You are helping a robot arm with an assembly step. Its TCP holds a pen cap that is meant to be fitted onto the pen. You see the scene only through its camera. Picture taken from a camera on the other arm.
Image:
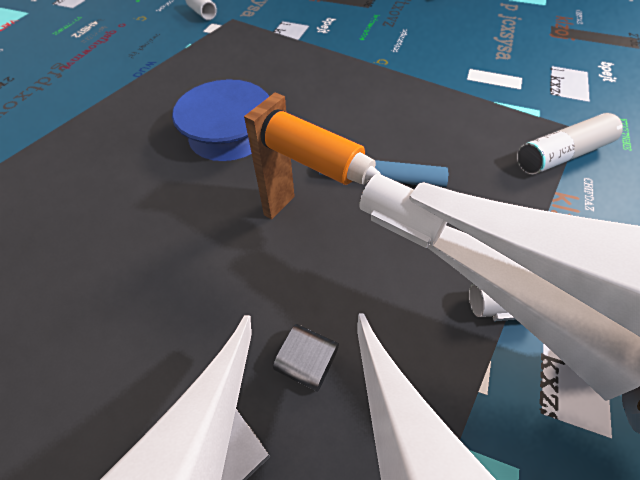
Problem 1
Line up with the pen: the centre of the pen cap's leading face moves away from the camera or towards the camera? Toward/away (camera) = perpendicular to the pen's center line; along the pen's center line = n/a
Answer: away
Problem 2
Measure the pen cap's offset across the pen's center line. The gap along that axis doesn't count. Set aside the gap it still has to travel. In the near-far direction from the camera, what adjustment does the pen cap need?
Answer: Move it farther from the camera.
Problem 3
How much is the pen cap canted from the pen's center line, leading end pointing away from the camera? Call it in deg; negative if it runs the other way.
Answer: 0.3
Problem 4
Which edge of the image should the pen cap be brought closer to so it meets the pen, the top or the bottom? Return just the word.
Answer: top
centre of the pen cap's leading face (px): (369, 191)
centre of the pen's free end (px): (378, 177)
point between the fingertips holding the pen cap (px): (410, 206)
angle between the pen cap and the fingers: 0.4°
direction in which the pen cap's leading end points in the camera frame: [-0.82, -0.45, 0.35]
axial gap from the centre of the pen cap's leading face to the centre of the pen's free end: 1.1 mm
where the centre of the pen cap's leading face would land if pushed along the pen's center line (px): (367, 190)
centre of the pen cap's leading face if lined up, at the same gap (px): (380, 178)
